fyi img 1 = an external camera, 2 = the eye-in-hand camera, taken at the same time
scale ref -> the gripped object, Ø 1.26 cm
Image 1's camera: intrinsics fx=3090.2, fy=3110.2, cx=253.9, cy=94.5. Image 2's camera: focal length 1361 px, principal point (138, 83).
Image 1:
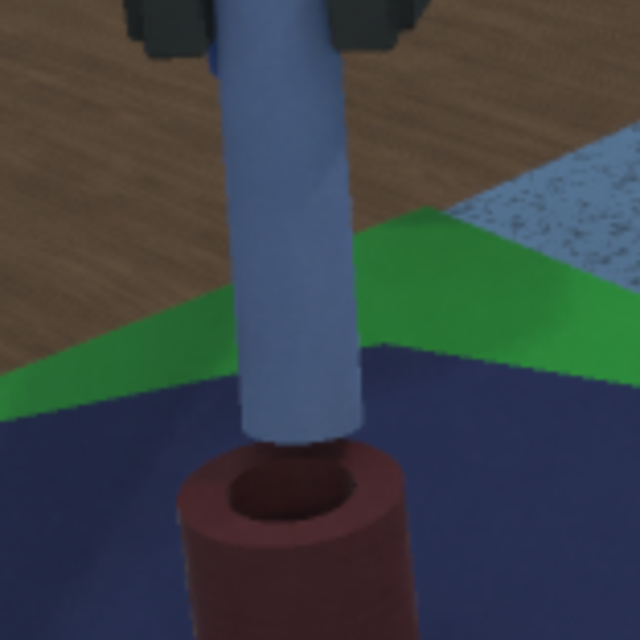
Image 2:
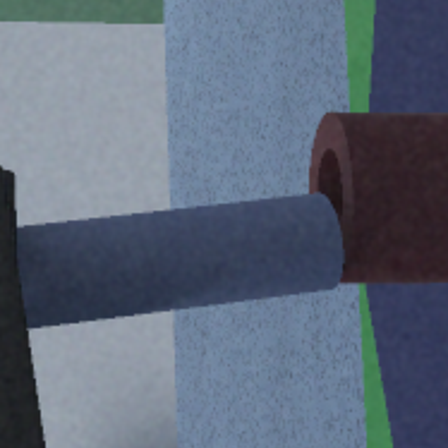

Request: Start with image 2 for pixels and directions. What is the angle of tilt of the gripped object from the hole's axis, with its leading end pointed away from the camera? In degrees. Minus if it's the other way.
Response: 7

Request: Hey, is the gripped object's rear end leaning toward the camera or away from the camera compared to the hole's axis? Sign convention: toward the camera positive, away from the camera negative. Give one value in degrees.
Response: 7

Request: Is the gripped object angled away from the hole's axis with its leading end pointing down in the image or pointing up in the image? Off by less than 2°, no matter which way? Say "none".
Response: up

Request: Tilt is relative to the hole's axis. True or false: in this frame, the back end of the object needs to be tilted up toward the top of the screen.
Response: True

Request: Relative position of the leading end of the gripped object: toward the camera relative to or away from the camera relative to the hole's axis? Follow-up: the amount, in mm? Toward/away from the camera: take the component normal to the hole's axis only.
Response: 7.1 mm toward

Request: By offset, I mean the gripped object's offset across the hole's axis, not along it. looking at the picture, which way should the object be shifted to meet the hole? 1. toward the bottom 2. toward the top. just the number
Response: 2

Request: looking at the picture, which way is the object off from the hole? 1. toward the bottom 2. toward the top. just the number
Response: 1
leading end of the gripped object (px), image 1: (302, 423)
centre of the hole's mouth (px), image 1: (290, 489)
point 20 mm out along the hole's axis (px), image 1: (269, 310)
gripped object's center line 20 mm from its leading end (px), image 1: (290, 237)
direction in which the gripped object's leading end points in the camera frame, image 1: [0.06, 0.98, 0.21]
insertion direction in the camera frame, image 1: [0.11, 0.93, 0.36]
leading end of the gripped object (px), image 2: (324, 241)
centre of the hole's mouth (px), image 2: (329, 197)
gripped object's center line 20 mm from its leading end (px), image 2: (176, 259)
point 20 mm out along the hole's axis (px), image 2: (183, 197)
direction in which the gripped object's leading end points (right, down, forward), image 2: [0.97, -0.08, 0.24]
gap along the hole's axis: 2.7 mm
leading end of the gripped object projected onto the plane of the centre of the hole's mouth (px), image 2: (344, 241)
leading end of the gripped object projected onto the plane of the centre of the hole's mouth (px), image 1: (305, 446)

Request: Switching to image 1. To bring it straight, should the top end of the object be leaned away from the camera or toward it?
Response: Lean it 9 degrees toward the camera.

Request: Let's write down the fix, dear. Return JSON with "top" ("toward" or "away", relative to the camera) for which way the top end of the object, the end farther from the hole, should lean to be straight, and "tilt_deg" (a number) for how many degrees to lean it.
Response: {"top": "toward", "tilt_deg": 9}
